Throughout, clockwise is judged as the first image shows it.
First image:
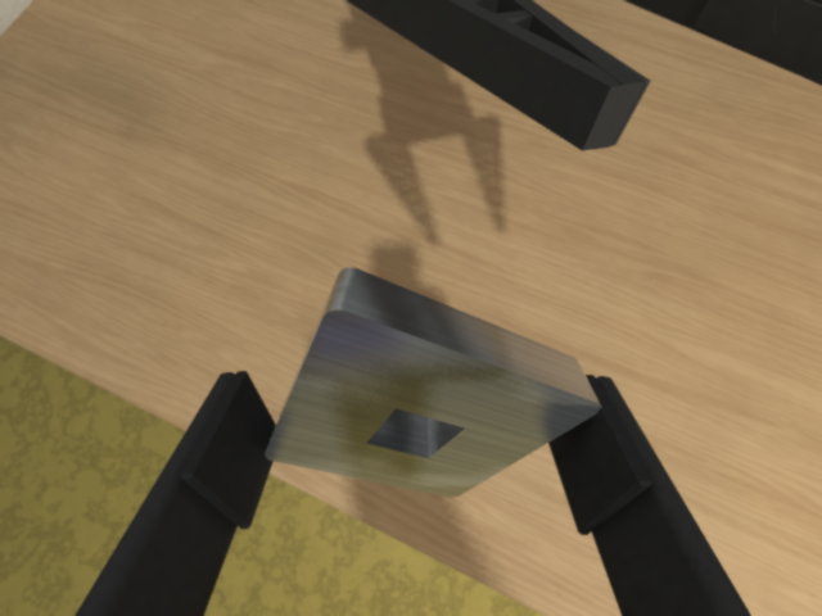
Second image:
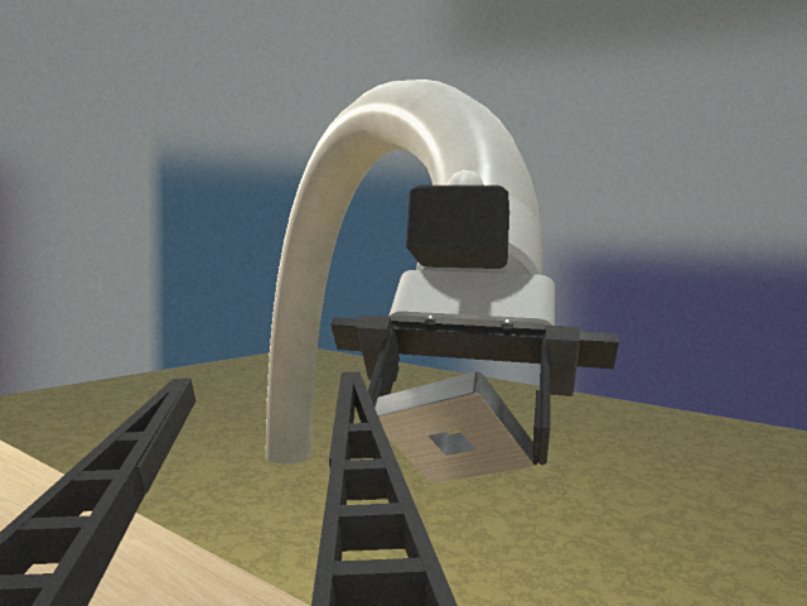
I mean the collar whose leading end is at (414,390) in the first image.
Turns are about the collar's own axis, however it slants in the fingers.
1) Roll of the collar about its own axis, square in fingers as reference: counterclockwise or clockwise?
Clockwise

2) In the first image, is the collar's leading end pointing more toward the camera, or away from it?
Away

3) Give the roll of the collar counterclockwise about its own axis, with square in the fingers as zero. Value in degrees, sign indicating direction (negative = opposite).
-27
